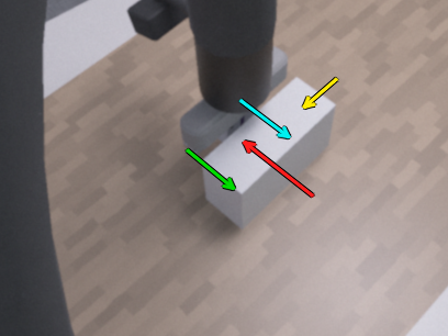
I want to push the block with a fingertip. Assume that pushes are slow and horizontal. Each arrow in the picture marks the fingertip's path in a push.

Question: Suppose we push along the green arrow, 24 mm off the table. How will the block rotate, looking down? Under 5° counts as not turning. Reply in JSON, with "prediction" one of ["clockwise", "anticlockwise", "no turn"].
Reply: {"prediction": "anticlockwise"}
